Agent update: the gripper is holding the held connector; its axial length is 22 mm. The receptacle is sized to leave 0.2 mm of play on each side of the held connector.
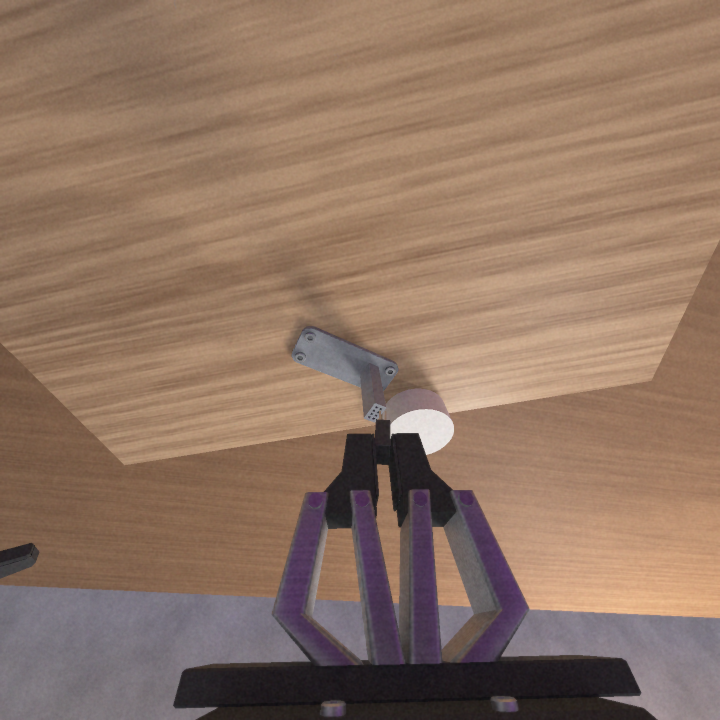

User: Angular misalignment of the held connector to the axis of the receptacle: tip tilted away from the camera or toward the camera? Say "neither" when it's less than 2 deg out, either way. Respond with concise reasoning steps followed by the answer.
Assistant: If it were straight, the held connector would be seen about 46° from end-on
It's seen about 41° from end-on
Its rear end leans 46 - 41 = 5° toward the camera, so its tip points away from the camera
Answer: Away

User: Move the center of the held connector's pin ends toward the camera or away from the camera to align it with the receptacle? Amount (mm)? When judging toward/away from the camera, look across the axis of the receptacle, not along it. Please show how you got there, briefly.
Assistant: Tip at (382, 417), receptacle at (374, 413)
Gap along the axis ≈ 13.5 mm
Pushed straight in, it lands at (379, 398)
Its miss has a component of 14.2 px toward the camera
Scale that way ≈ 1.46 px/mm
Offset = 14.2 / 1.46 = 9.7 mm
Answer: Away, 9.7 mm

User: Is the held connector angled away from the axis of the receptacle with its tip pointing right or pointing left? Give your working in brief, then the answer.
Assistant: Tip at (382, 417)
20 mm back along its center line: (382, 451)
If it were straight, that would be at (388, 453)
The difference has a component of 5.8 px left
At about 2.51 px/mm, that's 5.8 / 2.51 = 2.3 mm
Its rear end leans asin(2.3 / 20) = 7° that way, so its tip points right
Answer: Right

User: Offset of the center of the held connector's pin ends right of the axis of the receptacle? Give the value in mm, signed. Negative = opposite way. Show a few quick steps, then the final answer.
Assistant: Tip at (382, 417), receptacle at (374, 413)
Gap along the axis ≈ 13.5 mm
Pushed straight in, it lands at (379, 398)
Its miss has a component of 6.4 px right
Scale that way ≈ 1.97 px/mm
Offset = 6.4 / 1.97 = 3.2 mm
Answer: 3.2

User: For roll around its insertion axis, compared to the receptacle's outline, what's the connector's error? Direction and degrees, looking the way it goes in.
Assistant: Counterclockwise 27°

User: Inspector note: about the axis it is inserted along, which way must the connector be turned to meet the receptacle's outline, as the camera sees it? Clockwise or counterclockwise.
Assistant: clockwise
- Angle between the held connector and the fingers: 17 deg
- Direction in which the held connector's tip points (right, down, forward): [0.10, -0.49, 0.87]
